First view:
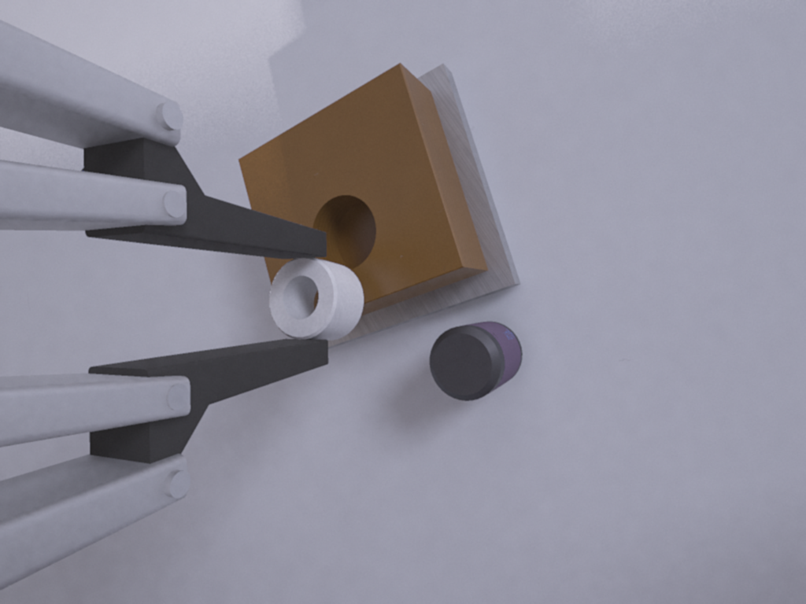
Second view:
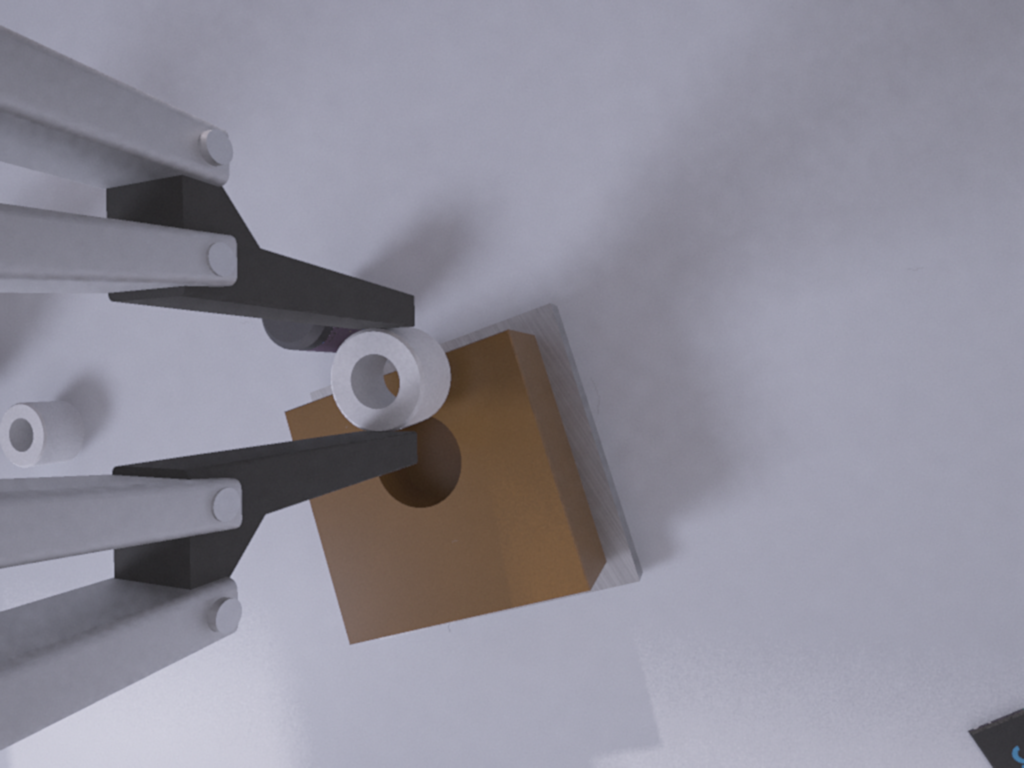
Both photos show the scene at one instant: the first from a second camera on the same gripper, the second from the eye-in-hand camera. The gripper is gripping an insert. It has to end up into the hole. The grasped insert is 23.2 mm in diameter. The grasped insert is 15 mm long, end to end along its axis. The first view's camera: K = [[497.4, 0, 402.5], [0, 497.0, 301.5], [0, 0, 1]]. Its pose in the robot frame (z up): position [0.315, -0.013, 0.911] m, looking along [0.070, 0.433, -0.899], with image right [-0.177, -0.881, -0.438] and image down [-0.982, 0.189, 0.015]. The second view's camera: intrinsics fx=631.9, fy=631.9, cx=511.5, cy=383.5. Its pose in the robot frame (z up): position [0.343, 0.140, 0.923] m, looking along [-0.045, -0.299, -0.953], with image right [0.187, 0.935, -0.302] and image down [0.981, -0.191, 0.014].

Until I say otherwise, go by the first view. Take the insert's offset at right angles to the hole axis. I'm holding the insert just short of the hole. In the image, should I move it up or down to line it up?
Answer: up
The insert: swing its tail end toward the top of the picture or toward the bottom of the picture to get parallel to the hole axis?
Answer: down
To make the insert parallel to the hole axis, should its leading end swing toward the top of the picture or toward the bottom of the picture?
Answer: up
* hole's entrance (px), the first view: [343, 232]
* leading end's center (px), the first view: [330, 301]
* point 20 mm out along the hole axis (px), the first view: [303, 225]
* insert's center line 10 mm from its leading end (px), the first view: [310, 298]
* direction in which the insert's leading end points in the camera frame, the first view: [0.43, 0.08, 0.90]
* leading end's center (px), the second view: [405, 375]
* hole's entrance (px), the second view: [417, 460]
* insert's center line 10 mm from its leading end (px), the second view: [385, 379]
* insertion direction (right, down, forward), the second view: [0.30, -0.01, 0.95]
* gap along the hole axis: 7 mm
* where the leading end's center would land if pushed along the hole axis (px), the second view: [418, 375]
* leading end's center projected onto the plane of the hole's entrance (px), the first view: [342, 301]
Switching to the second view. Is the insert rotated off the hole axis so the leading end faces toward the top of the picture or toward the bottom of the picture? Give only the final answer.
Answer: up
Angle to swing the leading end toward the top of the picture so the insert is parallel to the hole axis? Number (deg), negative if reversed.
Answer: -6
